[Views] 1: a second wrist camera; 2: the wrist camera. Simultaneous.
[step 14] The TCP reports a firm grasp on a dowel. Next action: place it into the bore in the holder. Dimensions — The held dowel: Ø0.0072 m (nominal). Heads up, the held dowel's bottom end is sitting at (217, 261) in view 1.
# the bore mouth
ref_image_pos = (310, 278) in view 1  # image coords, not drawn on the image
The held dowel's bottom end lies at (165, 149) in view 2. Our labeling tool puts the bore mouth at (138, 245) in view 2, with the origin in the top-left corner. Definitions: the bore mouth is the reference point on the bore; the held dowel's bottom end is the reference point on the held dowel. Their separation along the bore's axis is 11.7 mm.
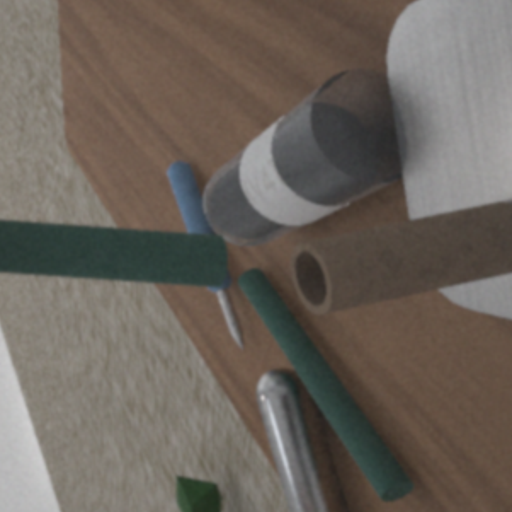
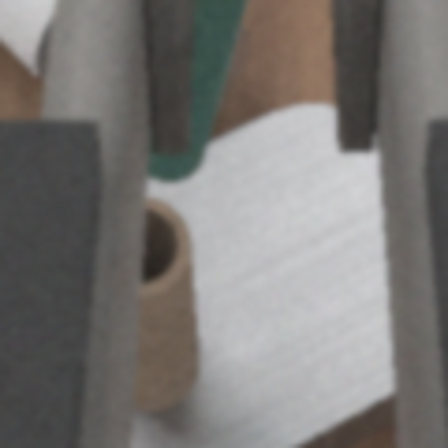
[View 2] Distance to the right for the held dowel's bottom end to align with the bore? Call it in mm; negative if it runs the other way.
-3.5
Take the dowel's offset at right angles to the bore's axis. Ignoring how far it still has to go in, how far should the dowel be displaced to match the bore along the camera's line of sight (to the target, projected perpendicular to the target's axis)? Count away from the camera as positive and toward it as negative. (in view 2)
-3.5 mm
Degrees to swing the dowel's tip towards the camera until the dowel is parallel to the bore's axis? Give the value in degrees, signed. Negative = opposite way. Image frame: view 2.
-9
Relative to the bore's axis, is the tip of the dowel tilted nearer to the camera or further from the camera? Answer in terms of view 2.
Nearer
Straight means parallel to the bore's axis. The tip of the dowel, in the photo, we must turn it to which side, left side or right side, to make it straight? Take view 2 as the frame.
right
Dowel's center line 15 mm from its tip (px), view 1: (110, 253)
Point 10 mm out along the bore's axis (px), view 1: (241, 293)
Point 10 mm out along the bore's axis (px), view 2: (132, 199)
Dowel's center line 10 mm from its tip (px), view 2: (183, 79)
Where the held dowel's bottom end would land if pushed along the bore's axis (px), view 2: (171, 206)
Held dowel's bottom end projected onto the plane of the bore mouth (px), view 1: (296, 244)
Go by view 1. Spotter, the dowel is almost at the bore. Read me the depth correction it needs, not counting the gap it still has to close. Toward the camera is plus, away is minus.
+1.1 mm
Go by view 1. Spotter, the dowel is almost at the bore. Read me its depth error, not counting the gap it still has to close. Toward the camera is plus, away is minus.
-1.1 mm
